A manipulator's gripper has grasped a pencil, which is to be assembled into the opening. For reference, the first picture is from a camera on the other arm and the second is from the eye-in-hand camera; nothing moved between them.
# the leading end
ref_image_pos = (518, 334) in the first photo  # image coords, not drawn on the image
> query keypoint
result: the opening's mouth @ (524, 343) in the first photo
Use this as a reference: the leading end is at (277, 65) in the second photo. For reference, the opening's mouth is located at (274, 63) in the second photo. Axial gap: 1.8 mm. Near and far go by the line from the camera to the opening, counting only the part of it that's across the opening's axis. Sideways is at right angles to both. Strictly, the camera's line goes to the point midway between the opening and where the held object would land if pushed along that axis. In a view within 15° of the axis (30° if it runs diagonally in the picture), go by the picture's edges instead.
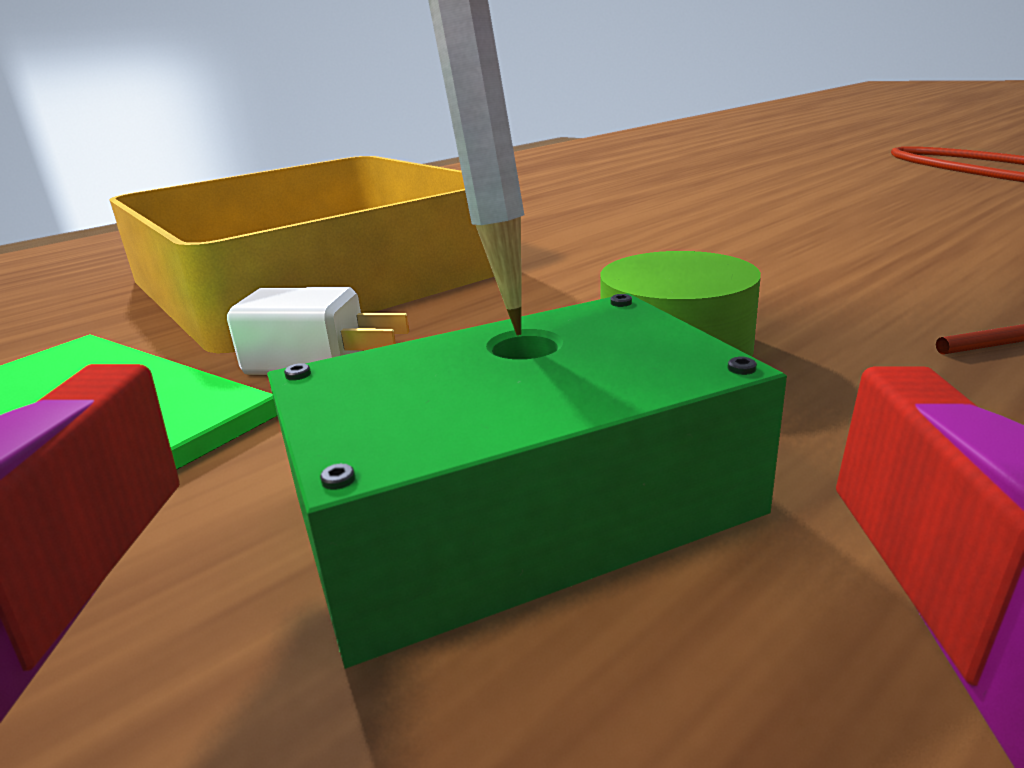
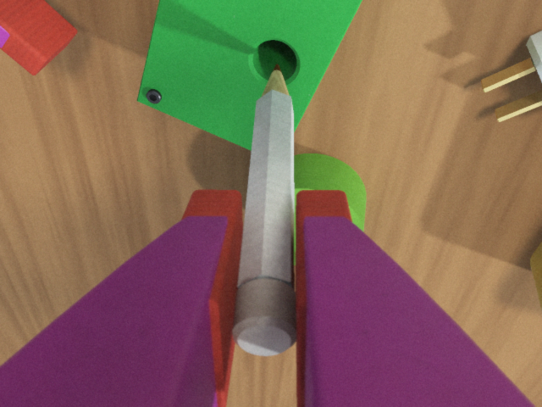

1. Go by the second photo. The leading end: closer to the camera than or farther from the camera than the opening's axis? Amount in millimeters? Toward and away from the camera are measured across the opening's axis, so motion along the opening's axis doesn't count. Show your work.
The second photo: leading end at (277, 65), opening at (274, 63)
The first photo: leading end at (518, 334), opening at (524, 343)
Let g be the gap along the axis, d the offset away from the second photo's camera, and s the offset to the right in the second photo
s ≈ 1.1 mm
In the second photo it looks 0.2 mm out along the axis: 0.47 g + 0.88 d - 0.01 s = 0.2
In the first photo it looks 1.9 mm out along the axis: 0.92 g + 0.16 d + 0.36 s = 1.9
Solving: g = 1.8 mm, d = -0.7 mm
Final answer: Closer, 0.7 mm
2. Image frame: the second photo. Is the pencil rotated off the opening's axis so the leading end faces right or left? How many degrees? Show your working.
Leading end at (277, 65)
50 mm back along its center line: (272, 168)
If it were straight, that would be at (237, 165)
The difference has a component of 33.5 px right
At about 4.42 px/mm, that's 33.5 / 4.42 = 7.6 mm
Its back end leans asin(7.6 / 50) = 9° that way, so its leading end points left
Final answer: Left, 9°
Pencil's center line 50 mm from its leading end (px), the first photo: (471, 75)
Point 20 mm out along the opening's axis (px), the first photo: (518, 248)
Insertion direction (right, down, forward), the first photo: [0.07, 0.89, 0.44]
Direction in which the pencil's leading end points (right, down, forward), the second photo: [0.02, -0.67, 0.75]
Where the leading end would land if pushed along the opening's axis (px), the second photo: (278, 63)
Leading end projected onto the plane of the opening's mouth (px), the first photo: (519, 342)
